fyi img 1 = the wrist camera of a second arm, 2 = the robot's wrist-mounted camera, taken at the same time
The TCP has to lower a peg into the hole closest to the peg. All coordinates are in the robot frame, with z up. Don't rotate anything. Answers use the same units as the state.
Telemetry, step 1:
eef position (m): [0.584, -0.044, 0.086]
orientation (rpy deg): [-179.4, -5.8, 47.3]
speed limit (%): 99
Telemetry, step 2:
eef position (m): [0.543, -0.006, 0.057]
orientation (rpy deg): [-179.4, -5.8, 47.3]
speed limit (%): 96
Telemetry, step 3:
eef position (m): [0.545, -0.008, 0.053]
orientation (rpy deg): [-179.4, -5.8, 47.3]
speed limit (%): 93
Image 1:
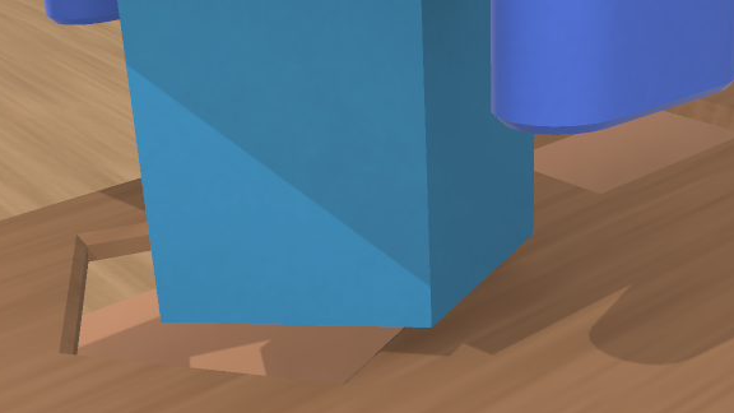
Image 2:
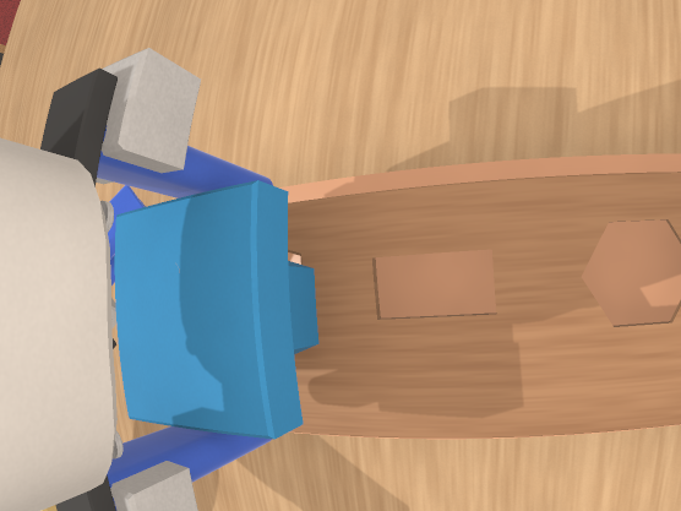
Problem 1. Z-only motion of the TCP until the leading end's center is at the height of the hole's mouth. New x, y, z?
[0.545, -0.008, 0.051]
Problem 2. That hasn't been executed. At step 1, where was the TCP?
[0.584, -0.044, 0.086]
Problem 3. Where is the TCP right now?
[0.545, -0.008, 0.053]
